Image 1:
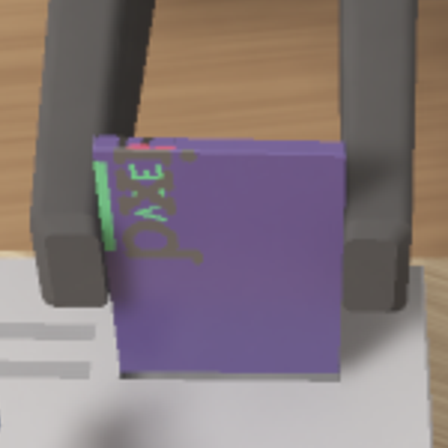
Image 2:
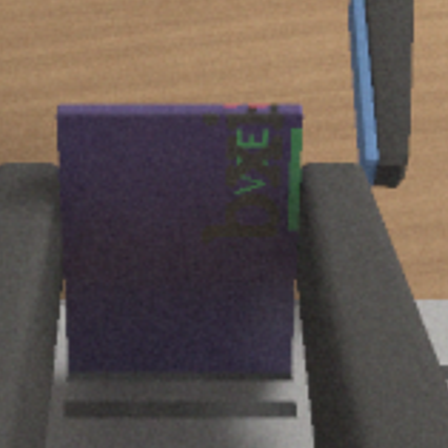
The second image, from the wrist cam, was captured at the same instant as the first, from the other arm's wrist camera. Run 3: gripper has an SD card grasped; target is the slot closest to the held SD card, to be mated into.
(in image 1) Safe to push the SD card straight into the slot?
Yes. It's lined up and straight, so guide it straight in.
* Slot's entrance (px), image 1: (230, 371)
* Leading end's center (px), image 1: (230, 366)
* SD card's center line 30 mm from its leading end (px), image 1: (220, 160)
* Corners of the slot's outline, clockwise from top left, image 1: (120, 362), (340, 364), (340, 381), (118, 379)
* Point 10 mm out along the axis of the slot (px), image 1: (227, 309)
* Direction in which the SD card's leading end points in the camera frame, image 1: [-0.06, 0.66, 0.75]
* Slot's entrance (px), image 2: (179, 372)
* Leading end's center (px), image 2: (179, 366)
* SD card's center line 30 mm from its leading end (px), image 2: (179, 126)
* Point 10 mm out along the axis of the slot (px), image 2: (179, 298)
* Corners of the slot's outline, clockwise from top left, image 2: (67, 365), (291, 365), (293, 380), (66, 380)
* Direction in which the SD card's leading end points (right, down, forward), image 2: [0.00, 0.90, 0.43]
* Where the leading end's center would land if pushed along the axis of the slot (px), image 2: (179, 372)
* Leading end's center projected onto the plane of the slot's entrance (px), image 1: (230, 371)
